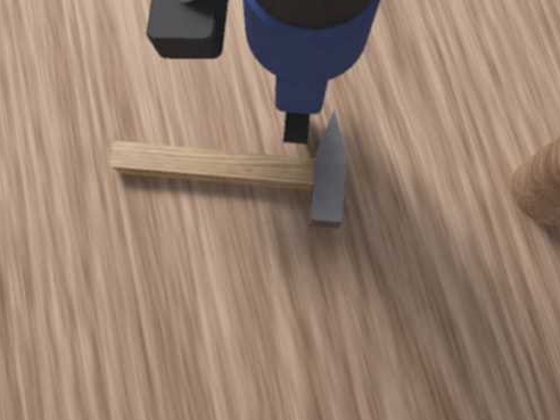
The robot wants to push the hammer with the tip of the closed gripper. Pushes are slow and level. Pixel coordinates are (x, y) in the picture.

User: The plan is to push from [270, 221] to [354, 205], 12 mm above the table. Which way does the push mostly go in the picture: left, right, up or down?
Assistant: right

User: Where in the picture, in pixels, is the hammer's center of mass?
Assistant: [316, 177]

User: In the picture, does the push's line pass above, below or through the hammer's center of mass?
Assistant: Below it

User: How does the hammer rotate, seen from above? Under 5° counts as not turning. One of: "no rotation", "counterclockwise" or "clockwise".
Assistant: counterclockwise
